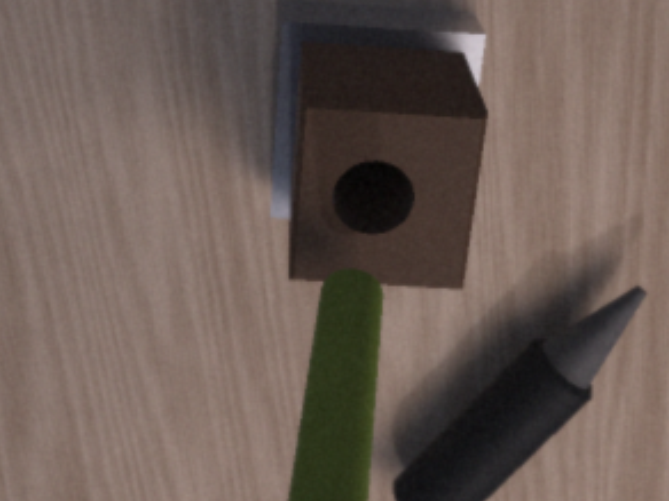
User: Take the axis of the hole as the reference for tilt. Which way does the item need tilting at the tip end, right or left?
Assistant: Left
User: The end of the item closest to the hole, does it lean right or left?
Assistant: It leans right.
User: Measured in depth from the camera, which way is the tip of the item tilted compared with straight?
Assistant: Toward the camera
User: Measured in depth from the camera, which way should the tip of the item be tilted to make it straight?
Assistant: Away from the camera
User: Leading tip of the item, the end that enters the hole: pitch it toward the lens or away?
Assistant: Away
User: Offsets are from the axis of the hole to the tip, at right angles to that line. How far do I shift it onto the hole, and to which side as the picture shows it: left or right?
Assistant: 4.6 mm to the right
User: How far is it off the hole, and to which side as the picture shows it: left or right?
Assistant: 4.6 mm to the left
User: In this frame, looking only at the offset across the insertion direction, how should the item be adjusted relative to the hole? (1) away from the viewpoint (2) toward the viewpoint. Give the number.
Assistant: 2
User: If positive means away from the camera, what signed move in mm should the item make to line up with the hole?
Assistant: -11.4 mm
